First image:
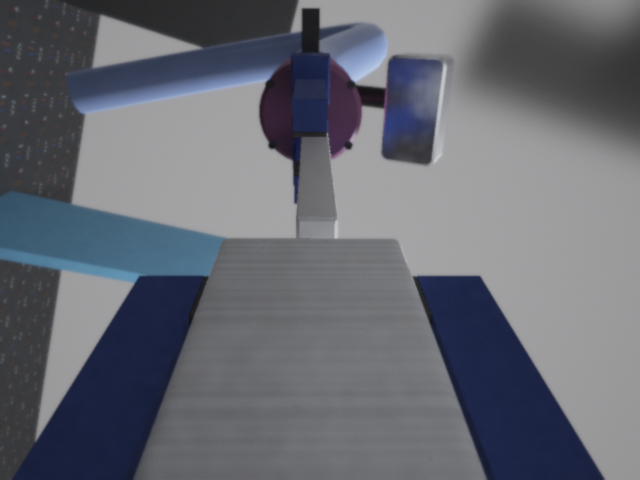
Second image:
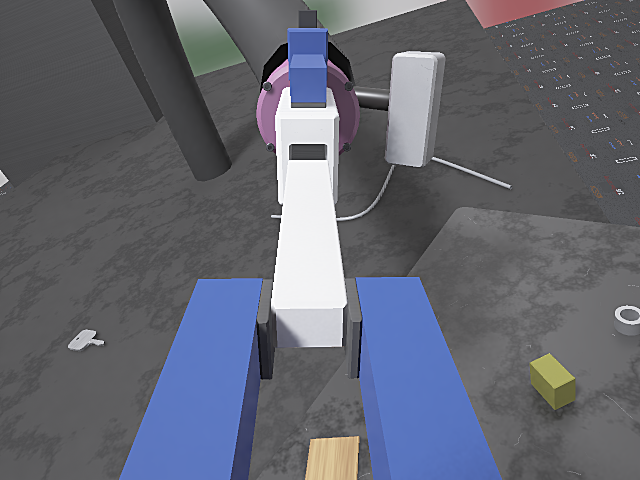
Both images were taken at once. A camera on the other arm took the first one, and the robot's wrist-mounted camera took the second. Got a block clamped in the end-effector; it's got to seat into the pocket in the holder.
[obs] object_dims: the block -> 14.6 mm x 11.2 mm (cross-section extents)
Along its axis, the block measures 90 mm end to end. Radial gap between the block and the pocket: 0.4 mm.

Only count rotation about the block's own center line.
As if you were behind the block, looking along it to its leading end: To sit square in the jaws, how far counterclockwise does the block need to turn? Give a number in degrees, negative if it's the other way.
0
